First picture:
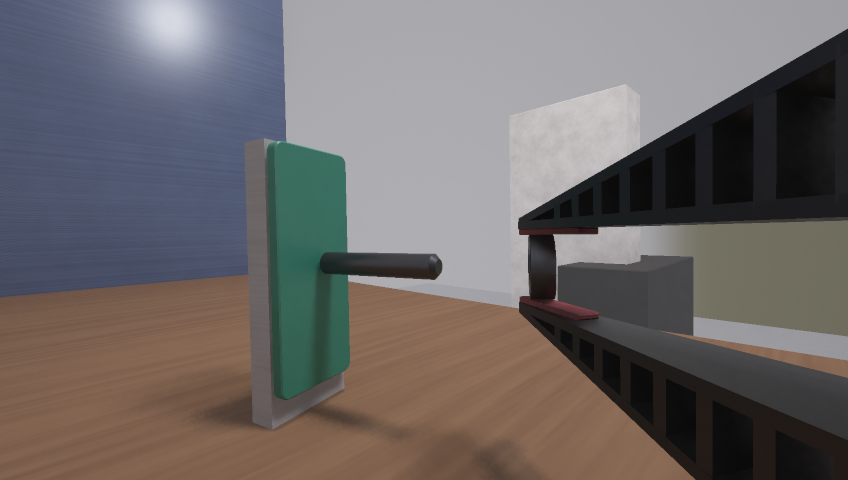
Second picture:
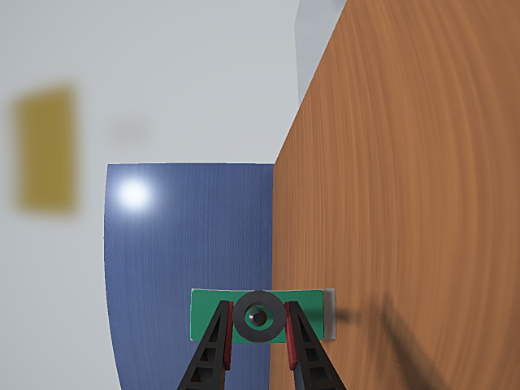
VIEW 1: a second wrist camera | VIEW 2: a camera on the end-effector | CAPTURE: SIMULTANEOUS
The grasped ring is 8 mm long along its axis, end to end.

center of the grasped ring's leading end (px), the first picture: (529, 266)
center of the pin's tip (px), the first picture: (439, 266)
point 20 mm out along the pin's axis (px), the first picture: (489, 268)
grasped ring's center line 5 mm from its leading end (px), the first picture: (544, 266)
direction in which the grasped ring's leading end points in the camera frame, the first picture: [-0.97, 0.02, 0.25]
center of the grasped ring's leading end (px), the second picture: (258, 318)
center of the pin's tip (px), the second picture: (258, 318)
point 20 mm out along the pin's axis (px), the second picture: (259, 321)
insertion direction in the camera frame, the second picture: [-0.04, 0.38, 0.92]
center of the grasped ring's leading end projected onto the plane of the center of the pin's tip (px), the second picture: (256, 313)
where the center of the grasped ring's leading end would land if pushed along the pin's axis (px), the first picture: (441, 263)
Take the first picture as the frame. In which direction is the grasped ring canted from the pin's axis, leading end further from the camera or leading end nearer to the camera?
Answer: nearer
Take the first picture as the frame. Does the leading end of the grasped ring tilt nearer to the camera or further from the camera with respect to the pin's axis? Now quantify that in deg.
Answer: nearer, 14°
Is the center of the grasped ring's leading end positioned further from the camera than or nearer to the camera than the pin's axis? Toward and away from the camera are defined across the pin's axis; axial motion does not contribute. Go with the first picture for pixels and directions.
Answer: further
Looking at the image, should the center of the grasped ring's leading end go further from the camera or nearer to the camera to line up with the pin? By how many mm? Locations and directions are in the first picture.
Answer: nearer, 2 mm
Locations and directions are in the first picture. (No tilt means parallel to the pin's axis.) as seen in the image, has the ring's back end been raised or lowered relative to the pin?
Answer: it's been raised.
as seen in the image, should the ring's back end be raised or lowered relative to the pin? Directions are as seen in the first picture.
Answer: it should be lowered.
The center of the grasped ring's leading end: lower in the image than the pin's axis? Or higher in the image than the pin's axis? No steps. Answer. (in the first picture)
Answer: higher
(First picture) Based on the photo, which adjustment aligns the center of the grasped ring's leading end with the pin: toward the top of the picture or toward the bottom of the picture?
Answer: down
